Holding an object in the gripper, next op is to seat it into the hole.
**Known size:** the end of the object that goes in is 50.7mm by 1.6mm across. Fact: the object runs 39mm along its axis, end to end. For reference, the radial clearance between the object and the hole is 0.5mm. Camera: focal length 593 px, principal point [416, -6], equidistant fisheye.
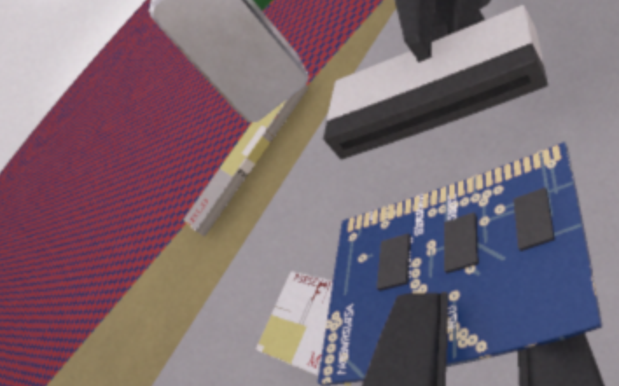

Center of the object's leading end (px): [447, 187]
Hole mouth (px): [430, 115]
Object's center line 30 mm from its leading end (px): [447, 319]
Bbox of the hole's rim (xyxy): [338, 74, 532, 150]
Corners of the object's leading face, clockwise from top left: [344, 218], [561, 142], [564, 147], [348, 222]
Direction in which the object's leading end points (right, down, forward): [0.04, -0.51, 0.86]
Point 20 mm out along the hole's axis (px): [429, 177]
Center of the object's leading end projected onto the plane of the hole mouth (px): [447, 95]
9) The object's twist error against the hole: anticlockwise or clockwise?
The twist error is anticlockwise.
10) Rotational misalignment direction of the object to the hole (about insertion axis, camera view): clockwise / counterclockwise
counterclockwise
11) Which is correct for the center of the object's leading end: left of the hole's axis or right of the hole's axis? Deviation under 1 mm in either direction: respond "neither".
Right
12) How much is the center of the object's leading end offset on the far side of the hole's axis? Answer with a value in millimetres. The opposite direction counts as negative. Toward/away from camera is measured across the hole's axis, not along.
-6.5
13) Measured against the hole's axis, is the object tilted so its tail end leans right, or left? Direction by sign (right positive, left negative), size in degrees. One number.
0
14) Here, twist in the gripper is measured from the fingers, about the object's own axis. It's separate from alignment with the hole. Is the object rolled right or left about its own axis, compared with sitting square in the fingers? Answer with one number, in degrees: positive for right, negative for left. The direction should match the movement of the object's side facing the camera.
-26
